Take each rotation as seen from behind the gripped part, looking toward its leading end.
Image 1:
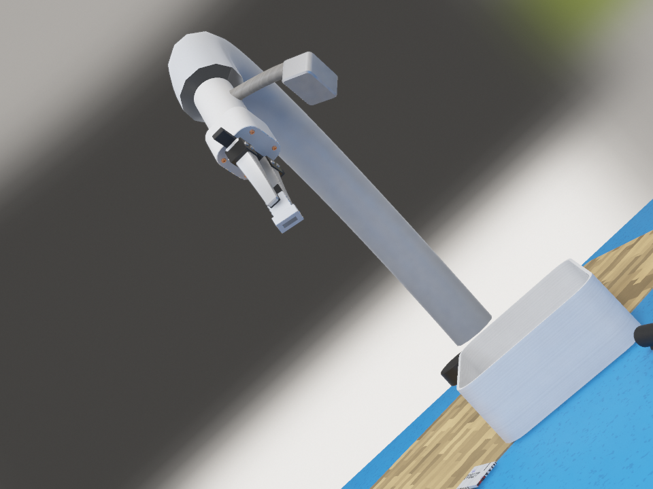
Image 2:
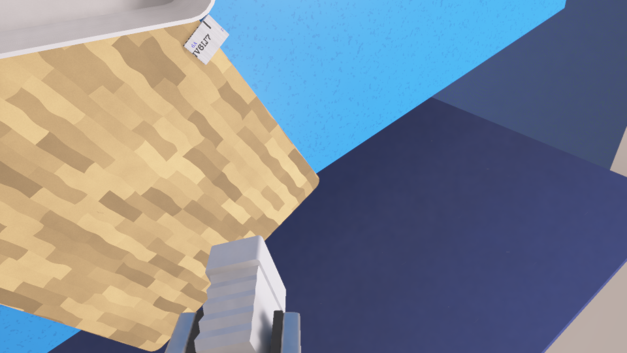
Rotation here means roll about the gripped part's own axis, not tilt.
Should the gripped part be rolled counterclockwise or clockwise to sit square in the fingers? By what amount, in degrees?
clockwise, 15.0°
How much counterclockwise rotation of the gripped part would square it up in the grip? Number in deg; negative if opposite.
-15.0
